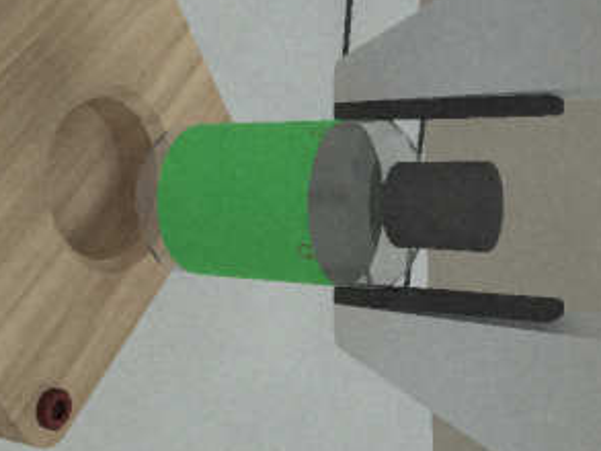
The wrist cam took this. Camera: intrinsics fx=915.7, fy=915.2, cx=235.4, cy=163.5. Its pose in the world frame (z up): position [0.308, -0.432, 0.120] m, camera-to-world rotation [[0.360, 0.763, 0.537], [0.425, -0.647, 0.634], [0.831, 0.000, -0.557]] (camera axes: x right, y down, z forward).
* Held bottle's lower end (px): (174, 198)
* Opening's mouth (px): (115, 178)
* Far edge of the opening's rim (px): (166, 180)
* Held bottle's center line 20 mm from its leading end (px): (286, 201)
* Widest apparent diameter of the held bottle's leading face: 120 px
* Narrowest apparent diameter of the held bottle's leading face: 74 px
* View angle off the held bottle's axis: 52.3°
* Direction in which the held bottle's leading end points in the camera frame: [-0.83, 0.00, 0.56]
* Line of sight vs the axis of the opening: 48.7°
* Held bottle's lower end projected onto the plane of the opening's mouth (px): (123, 197)
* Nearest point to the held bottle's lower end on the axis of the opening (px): (167, 179)
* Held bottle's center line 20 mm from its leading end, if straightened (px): (286, 201)
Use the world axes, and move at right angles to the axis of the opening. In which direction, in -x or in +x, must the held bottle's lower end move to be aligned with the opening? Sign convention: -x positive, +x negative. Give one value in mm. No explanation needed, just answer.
3.6
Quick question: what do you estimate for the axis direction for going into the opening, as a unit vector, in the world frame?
[0.00, 0.00, -1.00]
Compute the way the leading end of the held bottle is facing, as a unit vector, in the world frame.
[0.00, 0.00, -1.00]
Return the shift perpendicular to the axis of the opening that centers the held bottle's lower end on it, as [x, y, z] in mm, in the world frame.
[-3.6, 0.4, 0.0]
